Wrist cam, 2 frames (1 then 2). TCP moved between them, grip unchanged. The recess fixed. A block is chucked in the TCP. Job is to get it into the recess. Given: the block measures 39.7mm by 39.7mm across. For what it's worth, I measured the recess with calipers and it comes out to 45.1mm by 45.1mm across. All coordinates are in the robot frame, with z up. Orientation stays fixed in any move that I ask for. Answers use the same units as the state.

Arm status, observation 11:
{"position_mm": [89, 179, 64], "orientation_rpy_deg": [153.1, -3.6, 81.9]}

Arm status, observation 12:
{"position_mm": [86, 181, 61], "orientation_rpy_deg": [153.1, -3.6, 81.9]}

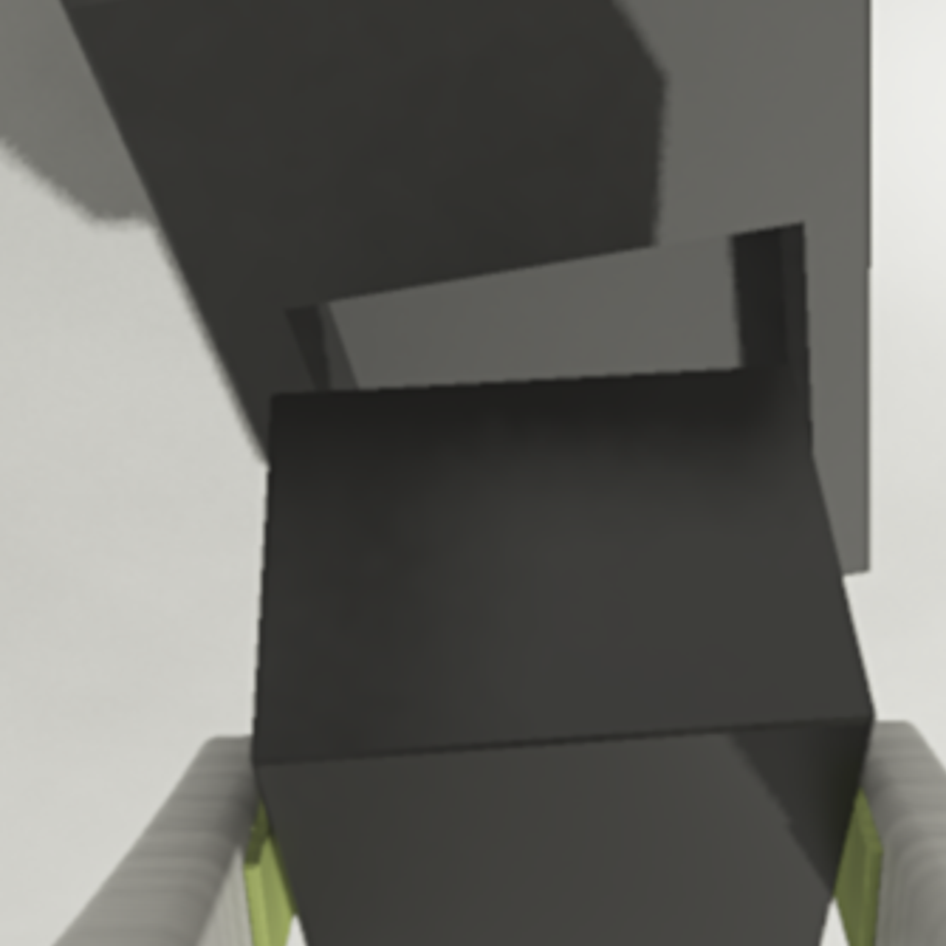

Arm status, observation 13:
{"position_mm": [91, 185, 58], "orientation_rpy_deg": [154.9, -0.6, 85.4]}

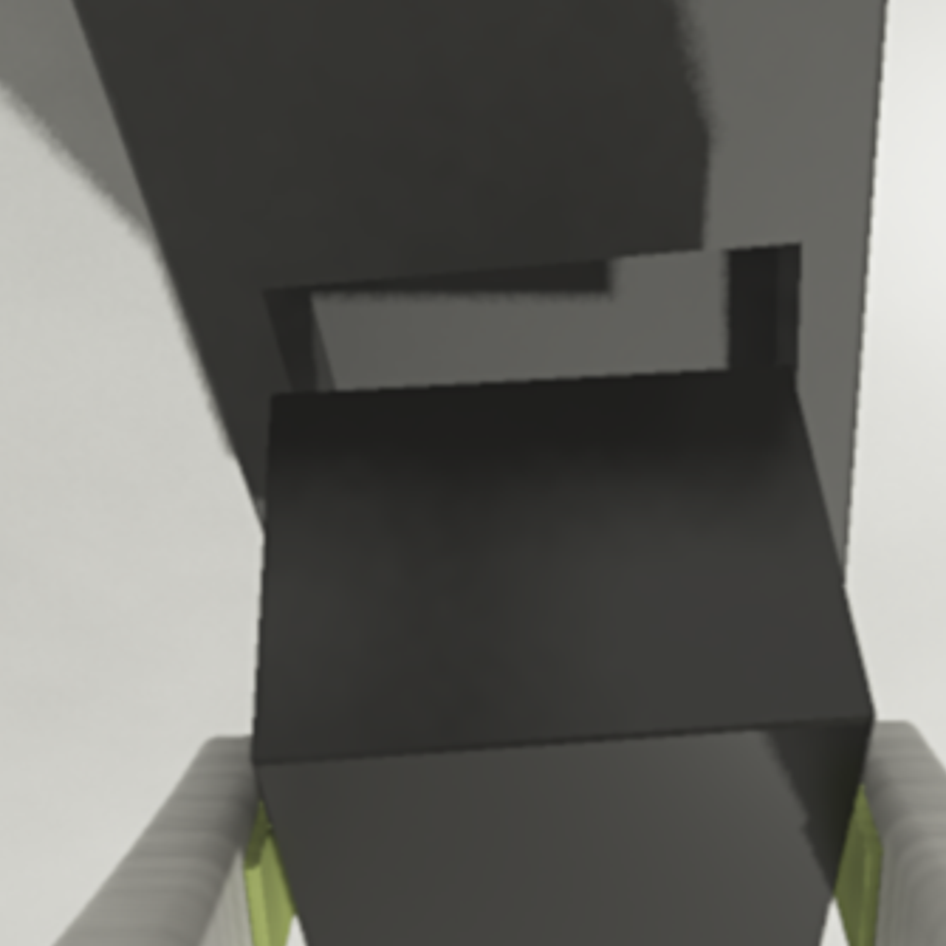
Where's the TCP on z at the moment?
58
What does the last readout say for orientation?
[154.9, -0.6, 85.4]
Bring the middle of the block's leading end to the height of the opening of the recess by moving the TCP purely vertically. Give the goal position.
[91, 185, 43]
